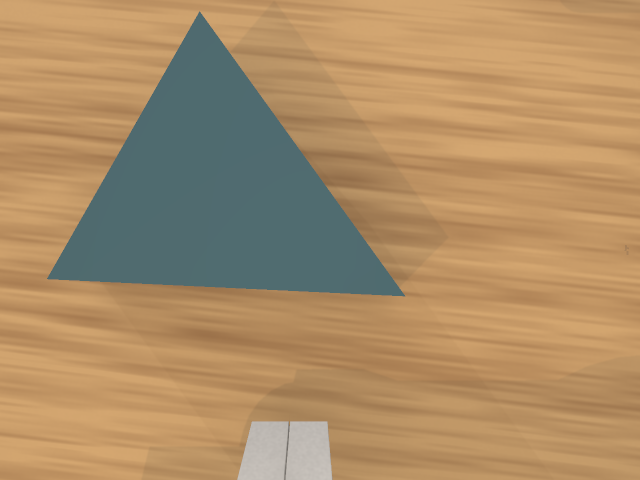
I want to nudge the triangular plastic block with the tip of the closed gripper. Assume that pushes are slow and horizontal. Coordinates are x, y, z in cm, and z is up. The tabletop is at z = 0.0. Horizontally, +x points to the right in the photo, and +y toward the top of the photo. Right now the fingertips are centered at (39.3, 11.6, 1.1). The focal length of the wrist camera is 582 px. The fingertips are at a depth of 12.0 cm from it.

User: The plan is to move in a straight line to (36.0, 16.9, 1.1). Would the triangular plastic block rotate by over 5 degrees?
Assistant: Yes
